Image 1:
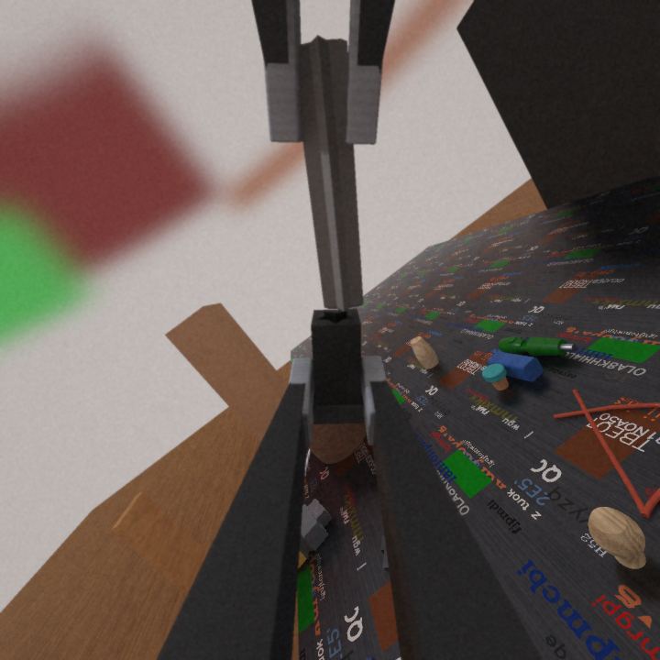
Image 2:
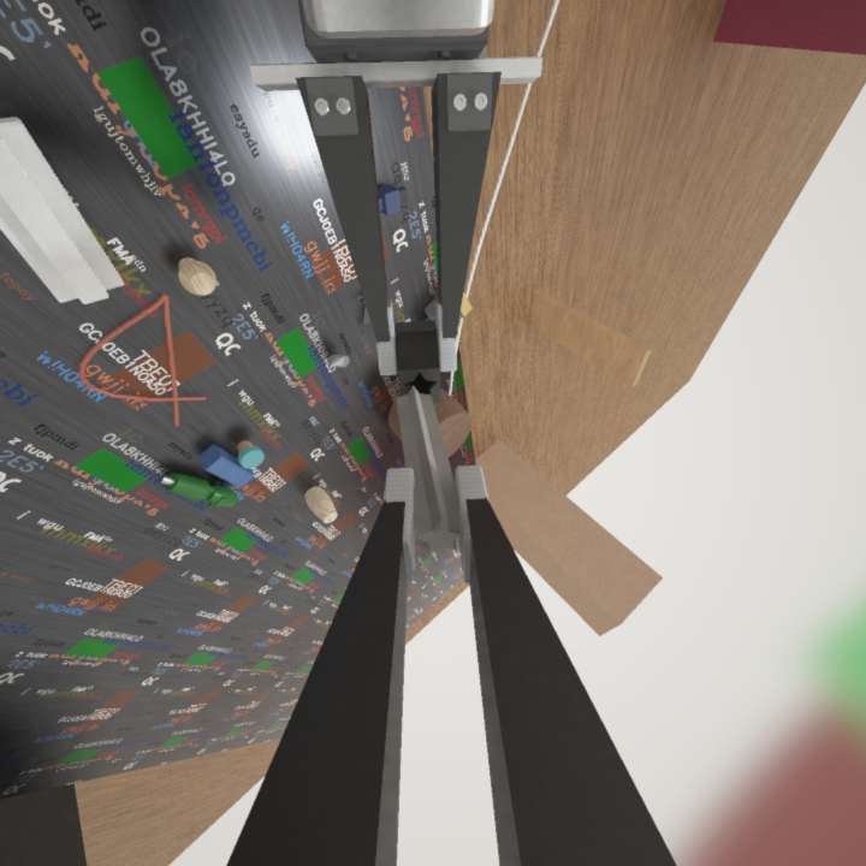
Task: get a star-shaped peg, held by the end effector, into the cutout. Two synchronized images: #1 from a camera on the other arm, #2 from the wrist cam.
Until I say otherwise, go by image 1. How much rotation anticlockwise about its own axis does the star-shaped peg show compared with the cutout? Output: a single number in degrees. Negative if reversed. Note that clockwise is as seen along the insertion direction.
-2
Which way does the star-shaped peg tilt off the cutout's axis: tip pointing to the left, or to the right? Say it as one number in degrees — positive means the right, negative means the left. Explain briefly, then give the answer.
Tip at (343, 305)
50 mm back along its center line: (332, 182)
If it were straight, that would be at (341, 182)
The difference has a component of 9.3 px to the left
At about 2.61 px/mm, that's 9.3 / 2.61 = 3.6 mm
Its tail end leans asin(3.6 / 50) = 4° that way, so its tip points to the right
Final answer: 4
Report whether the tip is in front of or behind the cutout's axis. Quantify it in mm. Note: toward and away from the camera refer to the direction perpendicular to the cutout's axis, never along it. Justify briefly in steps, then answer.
Image 1: tip at (343, 305), cutout at (335, 316)
Image 2: tip at (413, 400), cutout at (420, 387)
Let g be the gap along the axis, d the offset away from image 1's camera, and s the offset to the right in image 1
s ≈ 3.8 mm
In image 1 it looks 4.9 mm out along the axis: 0.95 g + 0.33 d - 0.01 s = 4.9
In image 2 it looks 6.1 mm out along the axis: 0.58 g + 0.82 d - 0.03 s = 6.1
Solving: g = 3.4 mm, d = 5.2 mm
Final answer: Behind, 5.2 mm
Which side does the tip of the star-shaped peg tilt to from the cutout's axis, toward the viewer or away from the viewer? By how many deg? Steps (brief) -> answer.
If it were straight, the star-shaped peg would be seen about 73° from end-on
It's seen about 68° from end-on
Its tail end leans 73 - 68 = 5° toward the viewer, so its tip points away from the viewer
Final answer: Away, 5 degrees
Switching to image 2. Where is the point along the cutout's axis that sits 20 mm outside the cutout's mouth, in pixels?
(422, 411)
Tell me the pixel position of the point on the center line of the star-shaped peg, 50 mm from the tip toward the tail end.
(426, 464)
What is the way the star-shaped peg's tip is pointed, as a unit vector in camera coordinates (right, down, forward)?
[-0.15, -0.61, 0.78]
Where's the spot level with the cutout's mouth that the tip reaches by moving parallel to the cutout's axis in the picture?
(413, 396)
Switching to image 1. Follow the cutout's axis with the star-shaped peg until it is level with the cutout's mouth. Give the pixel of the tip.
(344, 312)
